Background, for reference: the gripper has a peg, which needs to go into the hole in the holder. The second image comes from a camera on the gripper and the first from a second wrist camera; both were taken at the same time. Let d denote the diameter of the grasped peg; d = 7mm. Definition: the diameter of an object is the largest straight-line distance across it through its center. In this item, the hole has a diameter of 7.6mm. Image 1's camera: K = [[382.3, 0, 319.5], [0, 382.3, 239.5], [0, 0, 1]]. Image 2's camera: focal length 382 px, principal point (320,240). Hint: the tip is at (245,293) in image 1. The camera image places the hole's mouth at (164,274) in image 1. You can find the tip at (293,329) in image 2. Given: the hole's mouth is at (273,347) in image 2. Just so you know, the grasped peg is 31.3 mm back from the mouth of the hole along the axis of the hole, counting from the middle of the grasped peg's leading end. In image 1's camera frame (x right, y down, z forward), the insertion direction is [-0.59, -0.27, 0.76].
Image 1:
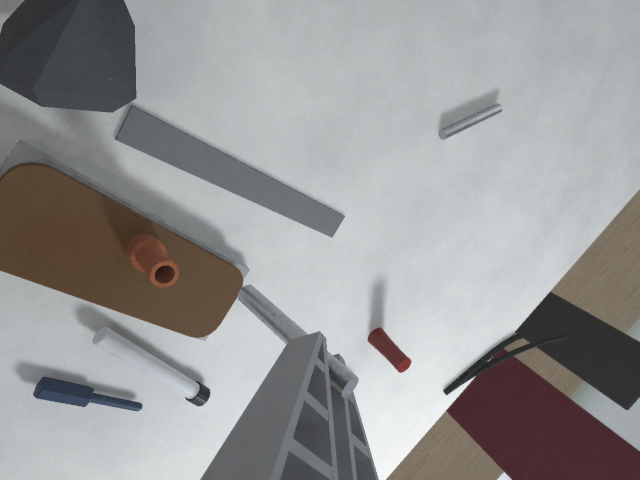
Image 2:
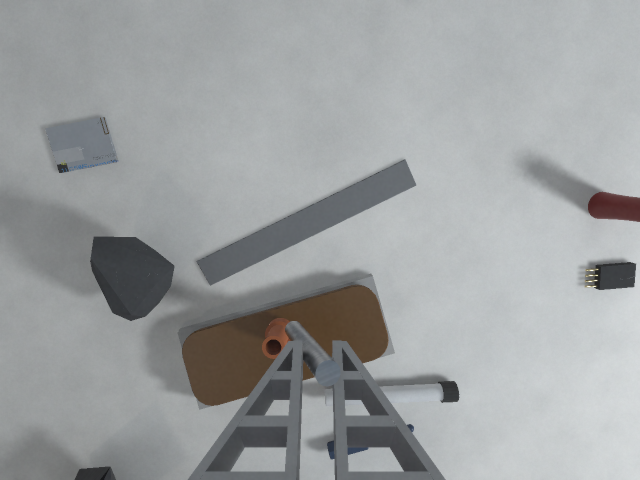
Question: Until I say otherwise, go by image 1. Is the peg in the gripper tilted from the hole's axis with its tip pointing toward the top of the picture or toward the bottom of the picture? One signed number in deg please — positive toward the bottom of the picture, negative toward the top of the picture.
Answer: -12
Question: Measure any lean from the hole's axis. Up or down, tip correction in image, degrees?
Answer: Down 12°
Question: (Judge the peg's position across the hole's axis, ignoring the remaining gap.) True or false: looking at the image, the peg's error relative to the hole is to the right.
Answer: True
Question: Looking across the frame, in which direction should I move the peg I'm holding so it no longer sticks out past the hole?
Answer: To the left.
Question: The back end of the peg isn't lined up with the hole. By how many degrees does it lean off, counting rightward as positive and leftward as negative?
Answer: +7°
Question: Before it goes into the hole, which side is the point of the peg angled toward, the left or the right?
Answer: It's angled toward the left.
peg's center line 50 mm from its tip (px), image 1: (345,382)
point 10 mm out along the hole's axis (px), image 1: (172,283)
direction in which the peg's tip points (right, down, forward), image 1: [-0.68, -0.43, 0.59]
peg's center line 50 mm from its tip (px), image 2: (326,370)
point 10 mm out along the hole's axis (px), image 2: (270,353)
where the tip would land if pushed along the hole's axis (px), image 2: (297,314)
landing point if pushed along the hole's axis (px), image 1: (212,265)
